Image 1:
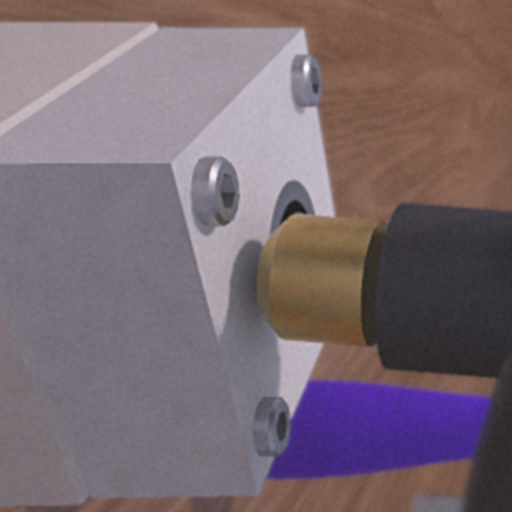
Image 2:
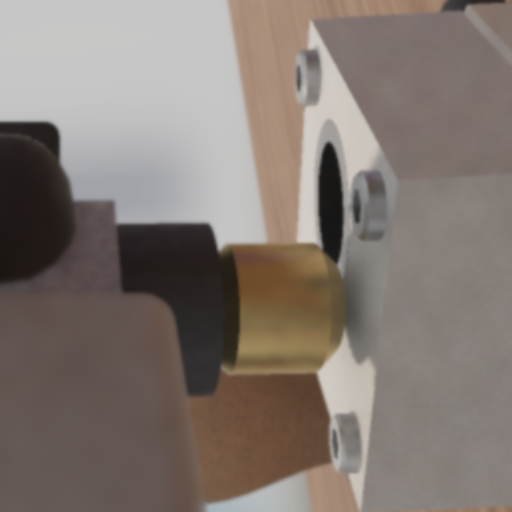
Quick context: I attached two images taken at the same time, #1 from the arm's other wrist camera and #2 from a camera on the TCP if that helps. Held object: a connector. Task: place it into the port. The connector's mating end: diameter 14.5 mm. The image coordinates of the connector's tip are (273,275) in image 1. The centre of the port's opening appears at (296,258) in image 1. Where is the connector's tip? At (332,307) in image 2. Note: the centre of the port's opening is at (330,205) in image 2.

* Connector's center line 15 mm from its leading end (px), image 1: (405,286)
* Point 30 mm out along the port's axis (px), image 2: (78,219)
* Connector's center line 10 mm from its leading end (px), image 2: (243,308)
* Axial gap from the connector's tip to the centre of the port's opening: 2.0 mm
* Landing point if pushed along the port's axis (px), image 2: (350,306)
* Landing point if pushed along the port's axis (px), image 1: (255,275)
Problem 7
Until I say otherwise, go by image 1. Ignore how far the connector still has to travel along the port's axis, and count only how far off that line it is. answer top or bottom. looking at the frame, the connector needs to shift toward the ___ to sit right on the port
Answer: top
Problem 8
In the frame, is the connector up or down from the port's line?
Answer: It's down from the line in the frame.
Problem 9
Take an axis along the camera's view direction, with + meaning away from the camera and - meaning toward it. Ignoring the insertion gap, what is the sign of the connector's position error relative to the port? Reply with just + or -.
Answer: -
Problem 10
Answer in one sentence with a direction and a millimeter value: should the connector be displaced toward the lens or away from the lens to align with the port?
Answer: It should be displaced 14.3 mm away from the lens.
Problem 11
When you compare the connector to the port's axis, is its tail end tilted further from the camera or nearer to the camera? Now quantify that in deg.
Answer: 1° nearer
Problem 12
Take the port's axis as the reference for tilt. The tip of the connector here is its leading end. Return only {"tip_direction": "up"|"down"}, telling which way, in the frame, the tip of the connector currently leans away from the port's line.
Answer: {"tip_direction": "up"}
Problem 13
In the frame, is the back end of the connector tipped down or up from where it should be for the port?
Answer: down
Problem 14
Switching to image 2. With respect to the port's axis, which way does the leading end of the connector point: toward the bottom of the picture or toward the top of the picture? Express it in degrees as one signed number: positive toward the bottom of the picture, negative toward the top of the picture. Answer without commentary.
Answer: 2
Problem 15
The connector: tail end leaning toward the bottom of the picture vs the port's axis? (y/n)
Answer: No
